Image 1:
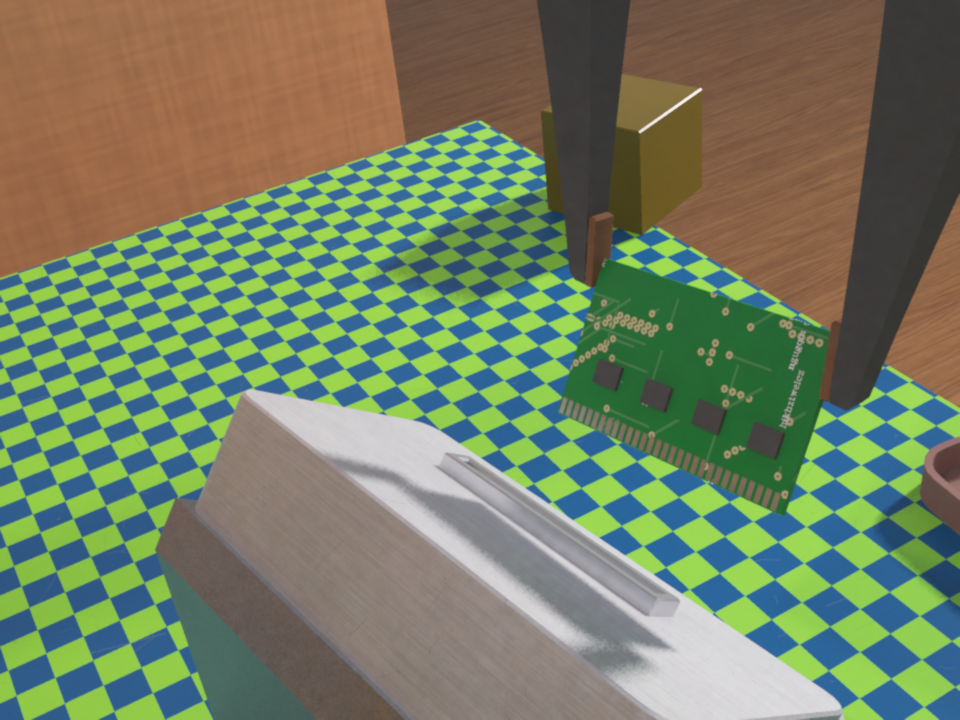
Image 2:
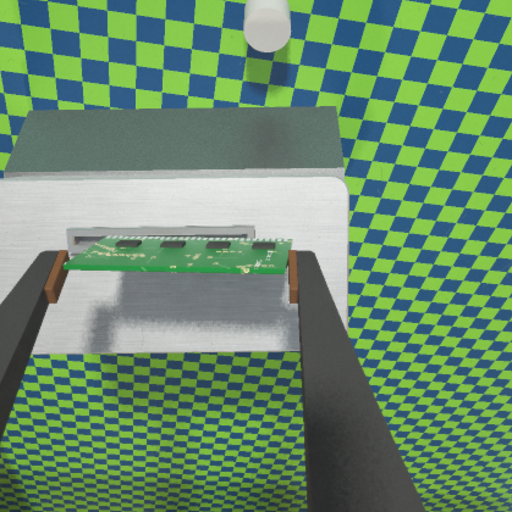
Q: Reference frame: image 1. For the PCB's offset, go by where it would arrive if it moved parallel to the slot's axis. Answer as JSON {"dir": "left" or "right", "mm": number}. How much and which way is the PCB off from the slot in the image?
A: {"dir": "right", "mm": 15.6}
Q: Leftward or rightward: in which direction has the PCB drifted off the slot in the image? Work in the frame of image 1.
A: Rightward
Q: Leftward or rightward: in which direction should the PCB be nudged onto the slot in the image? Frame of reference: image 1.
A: Leftward
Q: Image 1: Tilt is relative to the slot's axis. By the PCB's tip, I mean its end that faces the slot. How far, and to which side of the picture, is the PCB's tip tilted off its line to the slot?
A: 6.8° to the right
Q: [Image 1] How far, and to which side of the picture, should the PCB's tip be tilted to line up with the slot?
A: 6.8° to the left
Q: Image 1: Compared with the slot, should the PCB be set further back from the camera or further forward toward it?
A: Further back
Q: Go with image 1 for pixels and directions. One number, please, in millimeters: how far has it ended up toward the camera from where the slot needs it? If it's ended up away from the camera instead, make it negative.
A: +6.7 mm
